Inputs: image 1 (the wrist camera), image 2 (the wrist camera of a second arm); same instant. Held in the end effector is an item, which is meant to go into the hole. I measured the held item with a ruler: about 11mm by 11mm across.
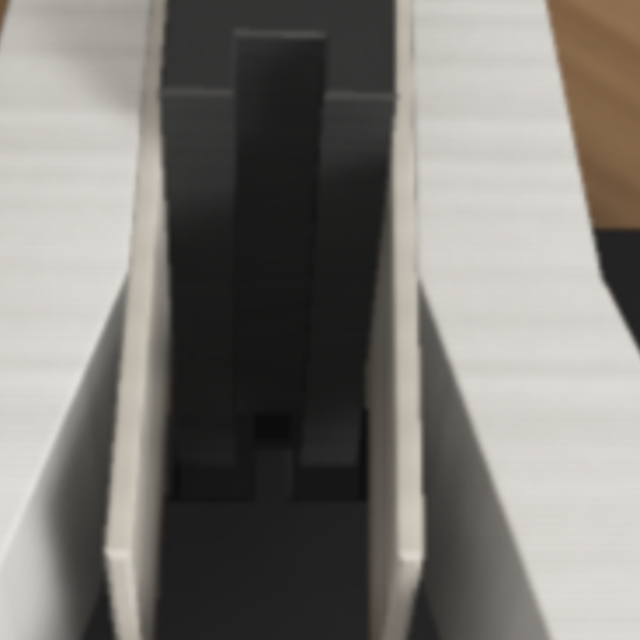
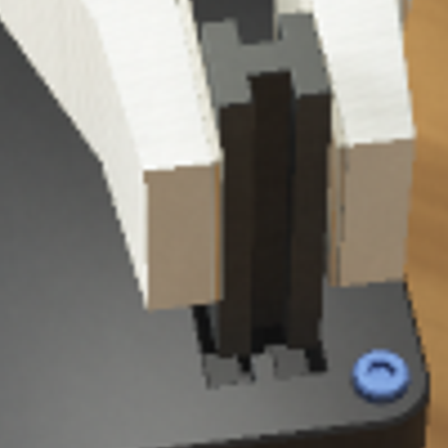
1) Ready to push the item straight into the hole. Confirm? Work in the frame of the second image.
Yes. It's lined up and straight, so slide it straight in.
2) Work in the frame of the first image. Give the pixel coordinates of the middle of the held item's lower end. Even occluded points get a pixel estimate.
x=269, y=385
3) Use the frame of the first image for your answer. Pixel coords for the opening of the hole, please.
x=273, y=405
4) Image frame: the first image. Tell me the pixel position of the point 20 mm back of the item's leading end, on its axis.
x=274, y=223
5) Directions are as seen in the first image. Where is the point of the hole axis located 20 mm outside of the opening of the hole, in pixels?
x=278, y=250
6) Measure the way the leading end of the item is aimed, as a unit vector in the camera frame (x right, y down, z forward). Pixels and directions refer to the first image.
[-0.08, 0.64, 0.76]
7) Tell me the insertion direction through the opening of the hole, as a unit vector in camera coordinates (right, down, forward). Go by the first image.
[-0.08, 0.64, 0.77]
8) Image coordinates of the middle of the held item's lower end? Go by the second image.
x=260, y=313
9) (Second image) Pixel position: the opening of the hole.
x=257, y=331
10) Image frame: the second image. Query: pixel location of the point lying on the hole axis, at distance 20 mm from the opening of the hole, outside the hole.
x=260, y=214
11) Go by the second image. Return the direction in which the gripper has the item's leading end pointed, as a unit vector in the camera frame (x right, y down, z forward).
[0.03, 0.58, 0.81]
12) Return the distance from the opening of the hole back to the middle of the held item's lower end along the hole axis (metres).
0.0031
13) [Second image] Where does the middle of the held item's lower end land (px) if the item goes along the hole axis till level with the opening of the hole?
x=260, y=330
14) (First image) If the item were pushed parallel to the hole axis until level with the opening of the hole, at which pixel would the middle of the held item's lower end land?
x=269, y=406
